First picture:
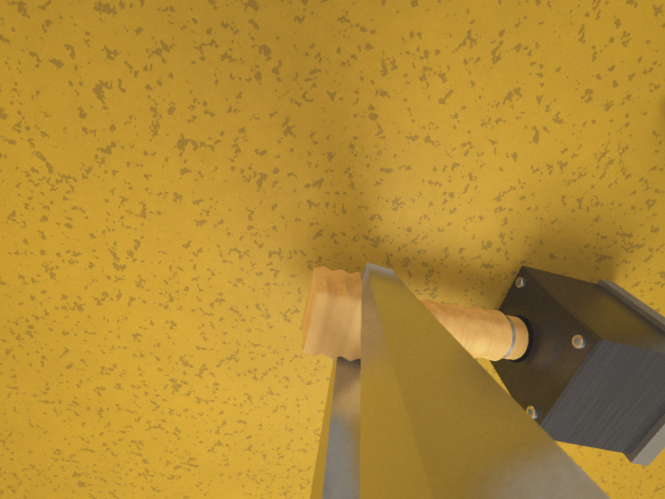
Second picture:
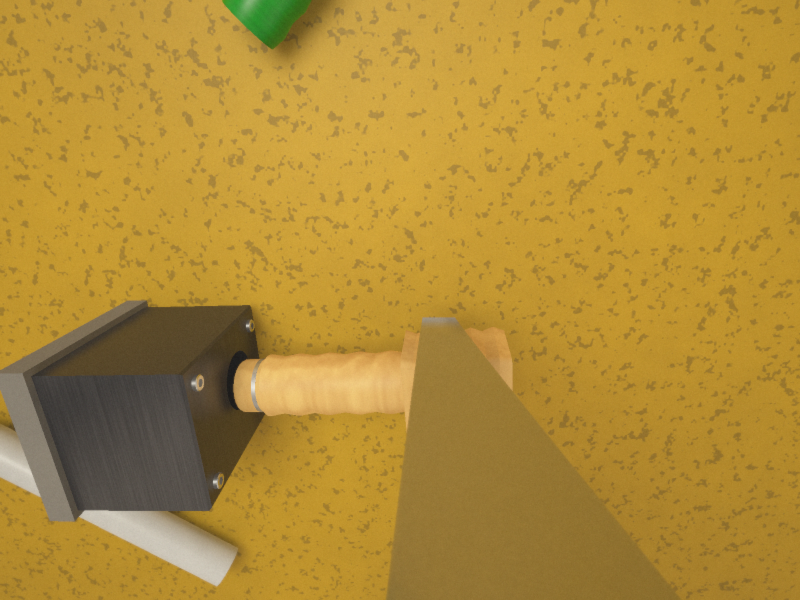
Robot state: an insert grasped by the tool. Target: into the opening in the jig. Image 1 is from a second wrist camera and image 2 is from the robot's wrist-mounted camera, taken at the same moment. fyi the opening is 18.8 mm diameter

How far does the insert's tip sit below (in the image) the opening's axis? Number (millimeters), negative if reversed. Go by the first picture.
0.0
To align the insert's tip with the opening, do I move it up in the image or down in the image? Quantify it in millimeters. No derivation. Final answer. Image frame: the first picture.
0.0 mm
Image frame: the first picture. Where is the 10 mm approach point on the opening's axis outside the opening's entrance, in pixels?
[493, 333]
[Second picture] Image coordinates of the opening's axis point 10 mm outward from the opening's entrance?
[270, 379]
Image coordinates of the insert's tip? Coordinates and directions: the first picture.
[514, 338]
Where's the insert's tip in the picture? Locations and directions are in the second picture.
[245, 385]
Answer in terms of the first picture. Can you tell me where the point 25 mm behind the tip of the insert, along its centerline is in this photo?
[455, 329]
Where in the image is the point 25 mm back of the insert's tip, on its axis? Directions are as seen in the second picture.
[322, 383]
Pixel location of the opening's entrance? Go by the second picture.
[239, 379]
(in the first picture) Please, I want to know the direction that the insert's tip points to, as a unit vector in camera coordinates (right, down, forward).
[0.97, 0.17, 0.17]
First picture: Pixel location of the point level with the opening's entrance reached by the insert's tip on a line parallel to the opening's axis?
[520, 339]
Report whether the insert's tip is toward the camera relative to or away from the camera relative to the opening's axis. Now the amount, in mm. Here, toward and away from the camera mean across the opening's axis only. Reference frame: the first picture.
2.1 mm toward
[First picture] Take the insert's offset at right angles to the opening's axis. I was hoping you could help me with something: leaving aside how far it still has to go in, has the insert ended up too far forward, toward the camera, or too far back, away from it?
forward
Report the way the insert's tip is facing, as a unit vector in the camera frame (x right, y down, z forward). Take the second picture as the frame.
[-0.99, 0.05, 0.12]
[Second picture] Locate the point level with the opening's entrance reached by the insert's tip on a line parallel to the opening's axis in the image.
[237, 385]
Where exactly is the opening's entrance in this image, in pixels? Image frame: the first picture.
[516, 338]
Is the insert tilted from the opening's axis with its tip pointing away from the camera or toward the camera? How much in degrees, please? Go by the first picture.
1.2° away
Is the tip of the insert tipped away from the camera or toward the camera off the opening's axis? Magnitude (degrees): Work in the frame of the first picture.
1.2° away
